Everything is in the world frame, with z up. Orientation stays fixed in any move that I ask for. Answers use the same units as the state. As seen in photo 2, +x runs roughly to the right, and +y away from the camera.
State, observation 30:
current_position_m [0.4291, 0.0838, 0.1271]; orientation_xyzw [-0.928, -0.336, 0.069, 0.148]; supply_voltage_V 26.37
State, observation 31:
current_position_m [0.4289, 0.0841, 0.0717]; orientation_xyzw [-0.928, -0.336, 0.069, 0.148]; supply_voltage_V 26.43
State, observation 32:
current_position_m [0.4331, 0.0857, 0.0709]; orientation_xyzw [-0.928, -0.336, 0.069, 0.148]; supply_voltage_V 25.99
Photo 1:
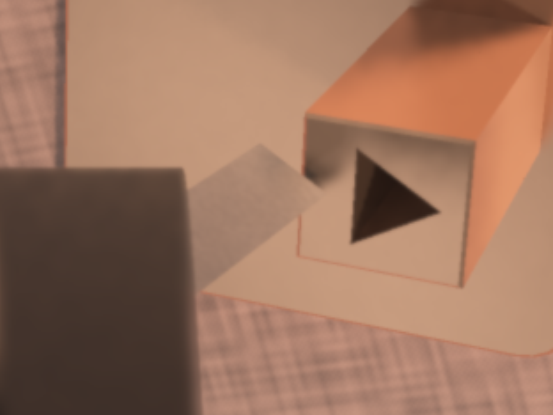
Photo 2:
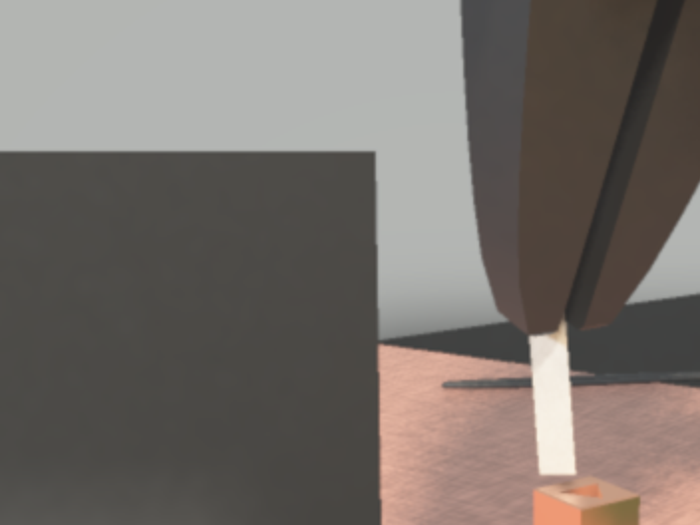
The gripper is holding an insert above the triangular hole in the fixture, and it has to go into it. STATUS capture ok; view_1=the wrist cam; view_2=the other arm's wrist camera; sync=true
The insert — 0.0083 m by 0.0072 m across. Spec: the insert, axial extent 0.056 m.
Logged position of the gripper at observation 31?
[0.4289, 0.0841, 0.0717]
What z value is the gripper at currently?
0.0709 m
